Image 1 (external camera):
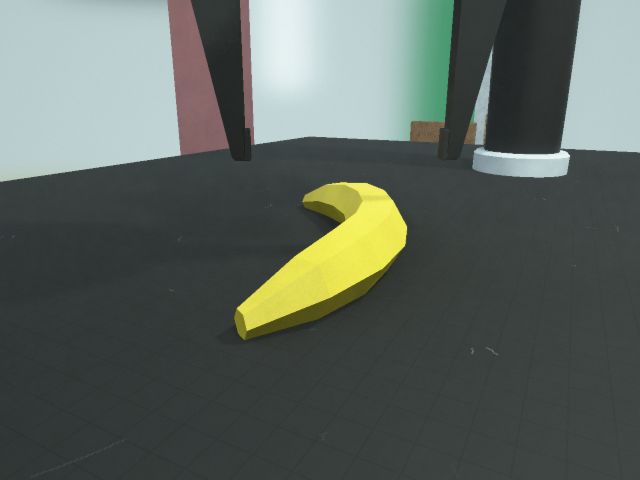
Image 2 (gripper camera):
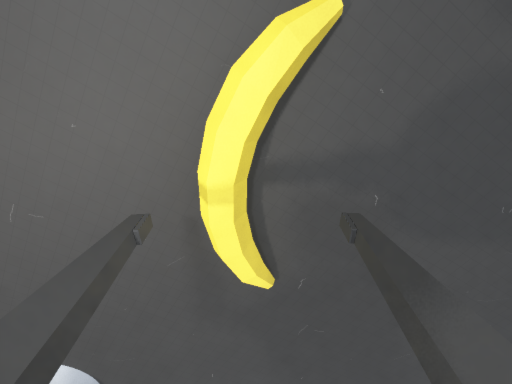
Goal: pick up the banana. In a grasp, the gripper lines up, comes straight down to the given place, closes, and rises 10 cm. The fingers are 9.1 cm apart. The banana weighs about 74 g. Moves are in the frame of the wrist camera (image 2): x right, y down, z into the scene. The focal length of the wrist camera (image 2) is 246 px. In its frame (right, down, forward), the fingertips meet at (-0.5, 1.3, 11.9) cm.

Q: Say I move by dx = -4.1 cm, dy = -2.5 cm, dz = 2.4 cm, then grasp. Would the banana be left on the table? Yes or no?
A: No

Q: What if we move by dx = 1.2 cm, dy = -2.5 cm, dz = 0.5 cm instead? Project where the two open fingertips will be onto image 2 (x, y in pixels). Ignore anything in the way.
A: (180, 169) and (361, 168)
